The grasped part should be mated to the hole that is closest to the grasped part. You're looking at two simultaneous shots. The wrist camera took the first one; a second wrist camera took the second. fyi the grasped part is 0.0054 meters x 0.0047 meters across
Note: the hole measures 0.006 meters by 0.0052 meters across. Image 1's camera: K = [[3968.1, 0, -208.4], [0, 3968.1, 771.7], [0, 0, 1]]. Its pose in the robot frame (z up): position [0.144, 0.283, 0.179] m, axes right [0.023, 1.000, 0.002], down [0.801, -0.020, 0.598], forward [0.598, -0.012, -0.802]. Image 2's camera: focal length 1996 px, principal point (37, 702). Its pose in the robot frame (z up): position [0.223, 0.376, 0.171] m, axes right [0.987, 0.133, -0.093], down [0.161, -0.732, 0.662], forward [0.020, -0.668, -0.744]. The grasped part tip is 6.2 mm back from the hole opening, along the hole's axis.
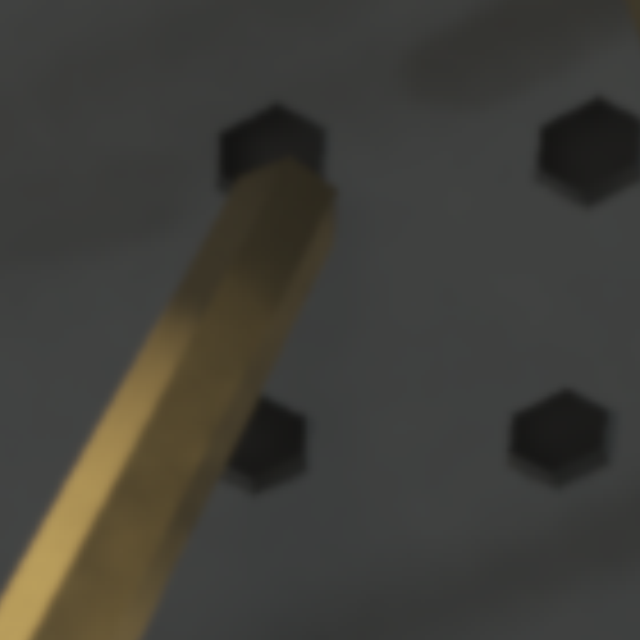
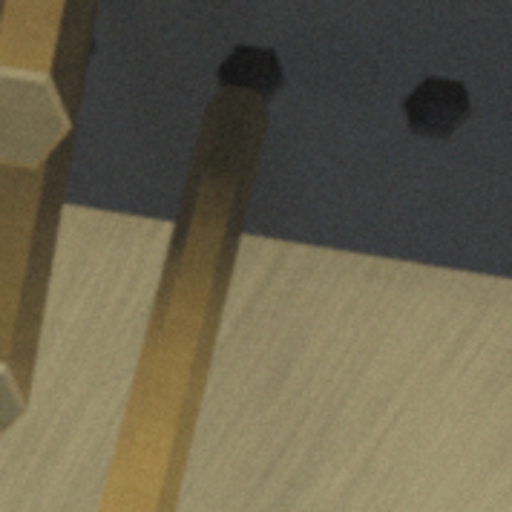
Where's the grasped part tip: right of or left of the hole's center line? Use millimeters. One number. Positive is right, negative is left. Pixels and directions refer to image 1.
0.2

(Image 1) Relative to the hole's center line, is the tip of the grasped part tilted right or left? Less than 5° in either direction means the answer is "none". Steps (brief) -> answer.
Tip at (287, 207)
30 mm back along its center line: (140, 488)
If it were straight, that would be at (363, 564)
The difference has a component of 201.2 px left
At about 24.78 px/mm, that's 201.2 / 24.78 = 8.1 mm
Its rear end leans asin(8.1 / 30) = 16° that way, so its tip points right
So: Right

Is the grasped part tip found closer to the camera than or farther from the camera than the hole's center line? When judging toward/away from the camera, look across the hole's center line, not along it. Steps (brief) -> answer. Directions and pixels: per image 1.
Image 1: tip at (287, 207), hole at (273, 161)
Image 2: tip at (239, 107), hole at (250, 77)
Let g be the gap along the axis, d the offset away from image 1's camera, and s the offset to the right in image 1
s ≈ 0.2 mm
In image 1 it looks 2.2 mm out along the axis: 0.48 g + 0.88 d = 2.2
In image 2 it looks -0.8 mm across the axis (right is positive): 1.0 d - 0.06 s = -0.8
Solving: g = 6.0 mm, d = -0.8 mm
So: Closer

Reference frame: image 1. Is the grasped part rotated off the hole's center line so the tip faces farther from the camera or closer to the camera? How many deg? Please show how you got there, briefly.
Tip at (287, 207)
30 mm back along its center line: (140, 488)
If it were straight, that would be at (363, 564)
The difference has a component of 100.5 px closer to the camera
At about 20.46 px/mm, that's 100.5 / 20.46 = 4.9 mm
Its rear end leans asin(4.9 / 30) = 9° that way, so its tip points farther from the camera
So: Farther, 9°
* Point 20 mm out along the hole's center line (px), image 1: (319, 376)
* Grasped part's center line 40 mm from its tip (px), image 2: (143, 483)
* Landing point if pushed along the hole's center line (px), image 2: (240, 75)
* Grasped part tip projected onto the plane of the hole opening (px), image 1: (274, 145)

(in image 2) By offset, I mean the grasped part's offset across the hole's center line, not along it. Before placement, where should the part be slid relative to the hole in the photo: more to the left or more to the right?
It should be slid more to the right.

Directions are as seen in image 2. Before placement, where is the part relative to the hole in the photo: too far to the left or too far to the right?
It's too far to the left.

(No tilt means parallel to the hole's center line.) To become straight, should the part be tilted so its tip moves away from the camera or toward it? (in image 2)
It should be tilted so its tip moves away from the camera.

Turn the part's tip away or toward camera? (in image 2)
away
